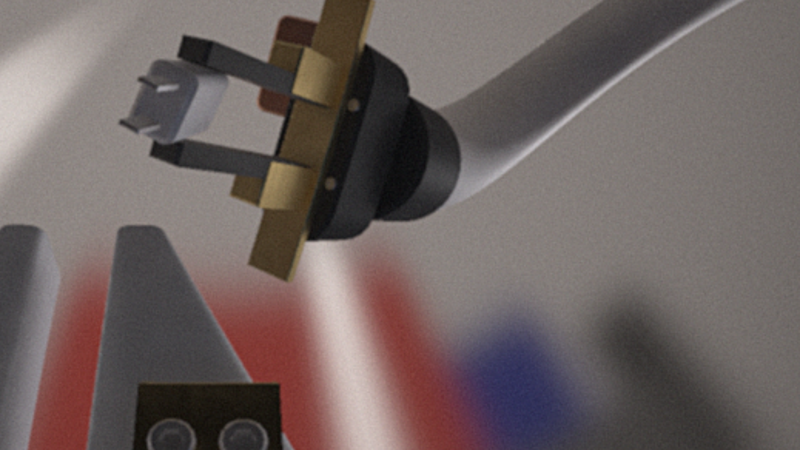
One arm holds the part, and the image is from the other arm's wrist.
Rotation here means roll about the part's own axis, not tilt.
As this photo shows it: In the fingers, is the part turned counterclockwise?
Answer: no
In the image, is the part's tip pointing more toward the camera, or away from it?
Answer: toward
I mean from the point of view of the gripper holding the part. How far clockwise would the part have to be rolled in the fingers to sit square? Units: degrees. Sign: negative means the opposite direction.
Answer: 11
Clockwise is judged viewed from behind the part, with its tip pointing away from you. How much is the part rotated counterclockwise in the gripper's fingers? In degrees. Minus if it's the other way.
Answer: 11
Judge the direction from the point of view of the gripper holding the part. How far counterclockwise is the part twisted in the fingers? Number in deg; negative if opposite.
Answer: 11
